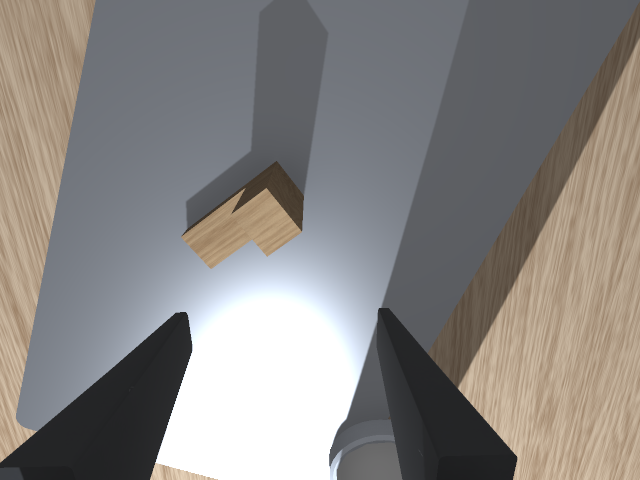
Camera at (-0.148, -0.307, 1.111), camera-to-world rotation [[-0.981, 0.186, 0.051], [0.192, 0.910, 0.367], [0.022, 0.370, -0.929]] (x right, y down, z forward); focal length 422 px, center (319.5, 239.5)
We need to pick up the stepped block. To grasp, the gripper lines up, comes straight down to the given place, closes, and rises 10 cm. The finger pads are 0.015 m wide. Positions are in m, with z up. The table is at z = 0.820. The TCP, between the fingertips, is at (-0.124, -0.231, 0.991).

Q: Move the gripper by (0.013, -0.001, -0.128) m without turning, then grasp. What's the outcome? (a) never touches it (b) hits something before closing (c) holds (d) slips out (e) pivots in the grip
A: c

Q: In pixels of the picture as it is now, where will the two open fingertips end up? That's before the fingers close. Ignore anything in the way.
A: (224, 213) and (325, 212)

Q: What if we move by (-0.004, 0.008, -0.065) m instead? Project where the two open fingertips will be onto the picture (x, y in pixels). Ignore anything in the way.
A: (238, 265) and (367, 263)

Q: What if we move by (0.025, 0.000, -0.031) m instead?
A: (150, 297) and (304, 294)

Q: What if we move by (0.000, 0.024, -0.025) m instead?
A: (224, 344) and (376, 341)
